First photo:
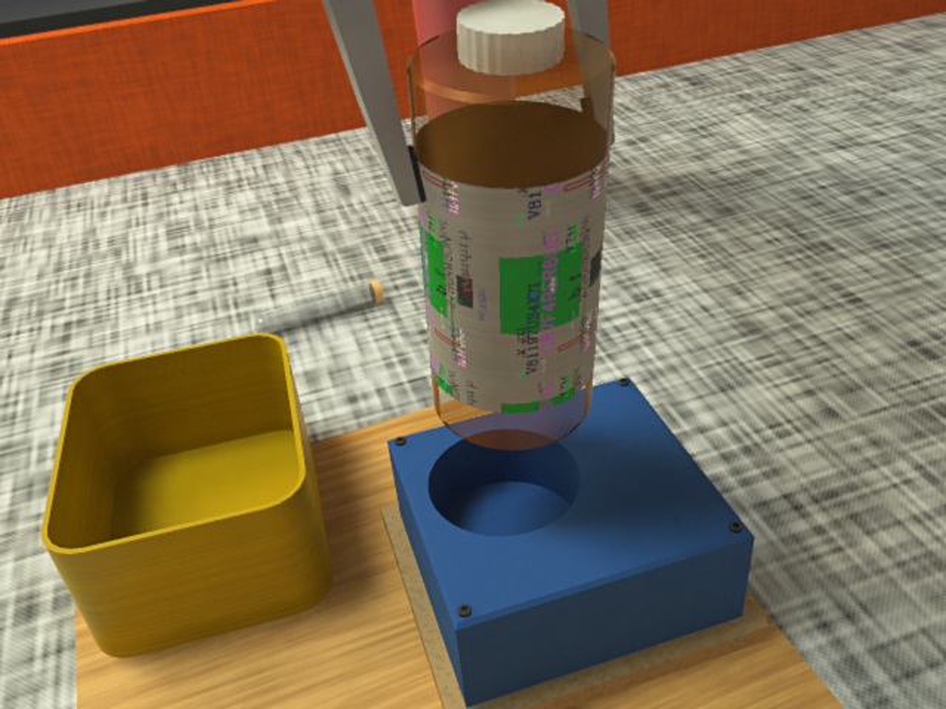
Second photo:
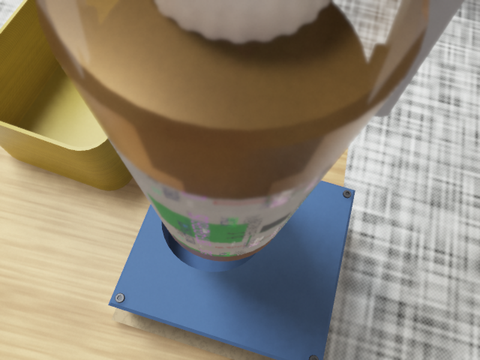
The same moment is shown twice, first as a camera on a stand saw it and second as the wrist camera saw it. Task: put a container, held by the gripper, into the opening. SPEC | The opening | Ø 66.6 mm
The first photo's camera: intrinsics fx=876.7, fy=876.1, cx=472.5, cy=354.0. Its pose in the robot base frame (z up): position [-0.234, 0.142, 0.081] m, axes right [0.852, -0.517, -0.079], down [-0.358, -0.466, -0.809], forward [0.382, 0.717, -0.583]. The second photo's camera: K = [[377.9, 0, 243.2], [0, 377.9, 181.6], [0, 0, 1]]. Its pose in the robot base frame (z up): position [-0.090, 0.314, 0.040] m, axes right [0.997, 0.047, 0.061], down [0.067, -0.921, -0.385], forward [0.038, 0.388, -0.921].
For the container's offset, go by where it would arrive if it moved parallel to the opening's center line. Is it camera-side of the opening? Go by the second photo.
Yes.

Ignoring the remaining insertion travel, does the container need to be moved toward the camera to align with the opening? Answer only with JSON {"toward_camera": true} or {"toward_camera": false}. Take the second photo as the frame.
{"toward_camera": false}

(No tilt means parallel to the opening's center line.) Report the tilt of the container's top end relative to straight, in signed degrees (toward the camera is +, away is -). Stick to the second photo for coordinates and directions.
+4°

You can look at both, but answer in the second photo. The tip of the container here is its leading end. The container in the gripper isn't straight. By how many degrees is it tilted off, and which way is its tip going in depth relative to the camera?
4°, tip away from the camera

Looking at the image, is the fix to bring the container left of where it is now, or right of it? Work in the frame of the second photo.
The fix is to bring it left.

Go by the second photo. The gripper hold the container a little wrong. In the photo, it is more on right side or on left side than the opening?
Right side

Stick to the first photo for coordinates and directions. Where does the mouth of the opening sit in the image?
[503, 478]

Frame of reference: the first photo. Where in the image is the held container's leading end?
[512, 397]

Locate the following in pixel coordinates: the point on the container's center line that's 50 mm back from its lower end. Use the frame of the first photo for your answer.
[511, 296]

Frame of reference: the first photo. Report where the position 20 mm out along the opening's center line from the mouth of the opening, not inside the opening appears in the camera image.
[500, 444]

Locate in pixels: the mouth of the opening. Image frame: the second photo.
[215, 217]

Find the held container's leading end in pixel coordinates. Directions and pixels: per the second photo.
[224, 198]

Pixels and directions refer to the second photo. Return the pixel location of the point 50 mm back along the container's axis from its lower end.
[226, 162]

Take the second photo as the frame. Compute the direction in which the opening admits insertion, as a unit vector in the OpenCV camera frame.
[-0.06, 0.38, 0.92]

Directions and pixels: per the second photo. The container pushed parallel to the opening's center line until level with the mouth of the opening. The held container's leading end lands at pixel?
[223, 223]

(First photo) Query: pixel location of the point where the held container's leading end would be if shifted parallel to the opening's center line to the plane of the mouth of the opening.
[517, 478]

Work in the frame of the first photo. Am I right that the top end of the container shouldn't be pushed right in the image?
Yes

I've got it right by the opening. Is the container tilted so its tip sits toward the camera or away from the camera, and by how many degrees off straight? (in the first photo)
Tip away from the camera, 4°

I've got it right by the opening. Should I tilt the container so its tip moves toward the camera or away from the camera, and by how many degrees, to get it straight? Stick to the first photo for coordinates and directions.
Tip toward the camera, 4°
